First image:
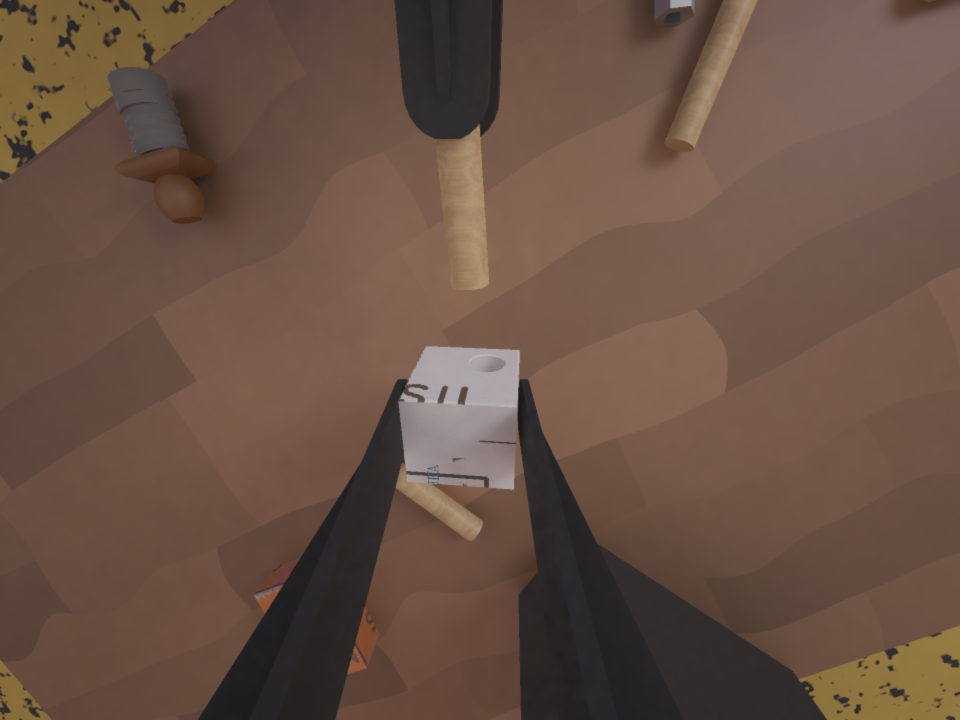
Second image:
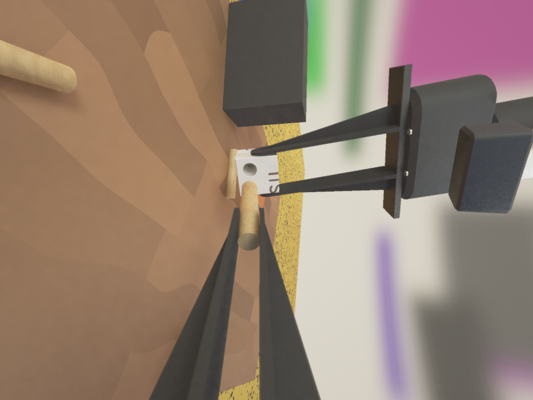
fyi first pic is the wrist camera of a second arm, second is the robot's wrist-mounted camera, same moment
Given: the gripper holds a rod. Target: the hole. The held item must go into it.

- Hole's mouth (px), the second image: [249, 170]
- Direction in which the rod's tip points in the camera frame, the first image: [0.07, 0.88, 0.47]

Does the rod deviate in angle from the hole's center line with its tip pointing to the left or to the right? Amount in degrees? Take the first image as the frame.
Right, 4°

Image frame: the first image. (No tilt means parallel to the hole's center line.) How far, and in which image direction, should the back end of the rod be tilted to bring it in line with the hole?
4° to the right
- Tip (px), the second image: [249, 187]
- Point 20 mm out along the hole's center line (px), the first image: [487, 306]
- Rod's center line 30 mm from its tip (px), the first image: [460, 176]
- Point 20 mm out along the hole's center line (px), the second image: [249, 178]
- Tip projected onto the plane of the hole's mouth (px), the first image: [471, 361]
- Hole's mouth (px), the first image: [487, 362]
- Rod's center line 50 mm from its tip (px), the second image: [249, 227]

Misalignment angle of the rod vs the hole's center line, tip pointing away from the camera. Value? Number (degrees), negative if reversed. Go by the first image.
0

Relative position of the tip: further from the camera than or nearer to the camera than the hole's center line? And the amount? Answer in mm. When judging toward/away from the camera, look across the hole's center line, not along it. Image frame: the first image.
Further, 0.8 mm
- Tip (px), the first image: [470, 283]
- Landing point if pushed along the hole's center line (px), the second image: [250, 175]

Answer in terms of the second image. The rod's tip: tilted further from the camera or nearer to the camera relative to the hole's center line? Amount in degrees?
Nearer, 4°

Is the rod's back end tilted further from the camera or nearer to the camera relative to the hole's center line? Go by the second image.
Further

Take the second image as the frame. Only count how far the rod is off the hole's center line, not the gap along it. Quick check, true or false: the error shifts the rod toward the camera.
False
